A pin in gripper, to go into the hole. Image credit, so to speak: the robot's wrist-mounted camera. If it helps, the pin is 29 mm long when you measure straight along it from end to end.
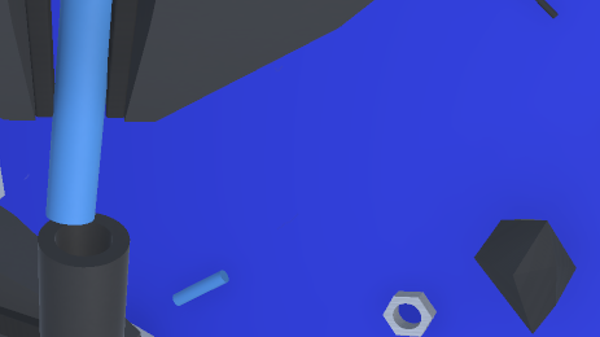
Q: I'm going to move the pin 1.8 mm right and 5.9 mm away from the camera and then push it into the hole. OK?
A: No. Swing the pin's back end 4° left and 14° towards the camera, pivoting on its tip. Then make that move, and slide it straight in.
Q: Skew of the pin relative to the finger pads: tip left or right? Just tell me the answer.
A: left
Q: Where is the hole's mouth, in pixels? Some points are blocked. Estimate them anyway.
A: (83, 238)
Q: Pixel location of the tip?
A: (70, 215)
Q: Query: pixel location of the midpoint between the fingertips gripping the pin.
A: (80, 101)
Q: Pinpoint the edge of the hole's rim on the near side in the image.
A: (83, 256)
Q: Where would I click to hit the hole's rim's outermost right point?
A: (112, 238)
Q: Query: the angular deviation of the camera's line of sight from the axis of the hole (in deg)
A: 53
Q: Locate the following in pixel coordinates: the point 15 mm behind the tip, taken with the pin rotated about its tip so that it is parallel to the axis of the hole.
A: (70, 107)
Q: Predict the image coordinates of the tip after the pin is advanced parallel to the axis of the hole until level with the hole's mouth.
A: (69, 265)
